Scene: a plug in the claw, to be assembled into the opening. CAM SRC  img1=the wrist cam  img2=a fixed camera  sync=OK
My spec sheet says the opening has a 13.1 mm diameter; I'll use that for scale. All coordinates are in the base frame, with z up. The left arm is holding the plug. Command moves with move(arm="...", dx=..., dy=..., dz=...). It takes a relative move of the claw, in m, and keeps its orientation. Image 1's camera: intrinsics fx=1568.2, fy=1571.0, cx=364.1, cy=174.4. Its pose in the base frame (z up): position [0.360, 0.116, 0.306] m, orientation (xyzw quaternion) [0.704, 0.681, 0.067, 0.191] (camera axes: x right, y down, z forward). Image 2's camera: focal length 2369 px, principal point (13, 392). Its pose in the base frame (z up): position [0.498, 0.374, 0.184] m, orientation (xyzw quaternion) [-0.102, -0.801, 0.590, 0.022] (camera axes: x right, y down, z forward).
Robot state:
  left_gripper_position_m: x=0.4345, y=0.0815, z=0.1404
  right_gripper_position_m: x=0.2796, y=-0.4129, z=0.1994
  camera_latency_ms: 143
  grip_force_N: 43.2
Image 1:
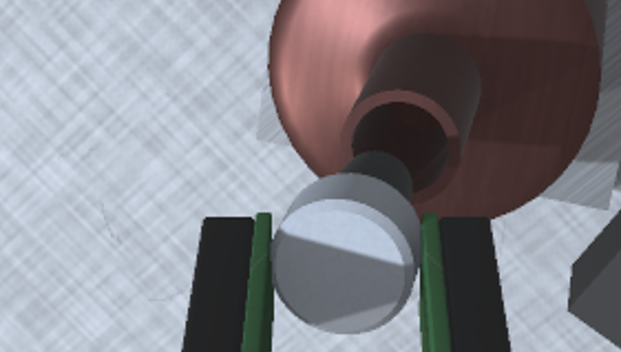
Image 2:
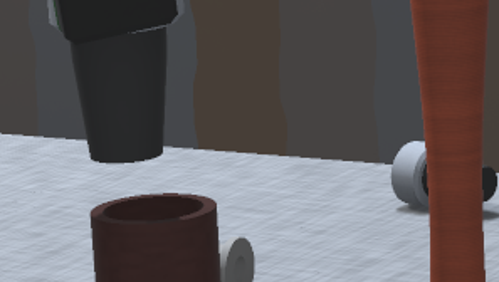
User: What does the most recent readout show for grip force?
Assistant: 43.2 N
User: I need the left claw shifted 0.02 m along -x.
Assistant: move(arm="left", dx=-0.0200, dy=0.0000, dz=0.0000)
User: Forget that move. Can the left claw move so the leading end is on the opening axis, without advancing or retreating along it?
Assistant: move(arm="left", dx=-0.0025, dy=0.0022, dz=0.0000)
